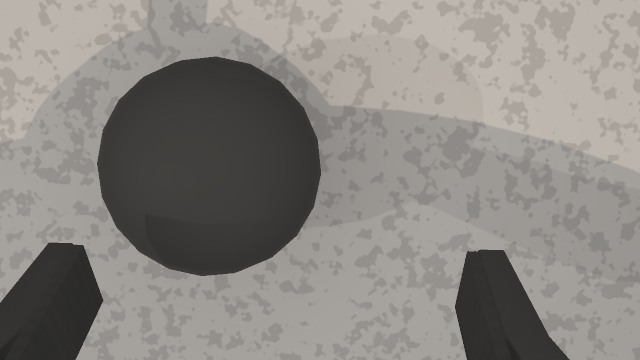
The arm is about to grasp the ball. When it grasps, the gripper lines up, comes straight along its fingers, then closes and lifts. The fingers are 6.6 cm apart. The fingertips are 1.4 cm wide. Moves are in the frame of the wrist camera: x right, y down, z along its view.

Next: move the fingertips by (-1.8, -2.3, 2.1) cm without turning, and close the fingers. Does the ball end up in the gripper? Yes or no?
Yes
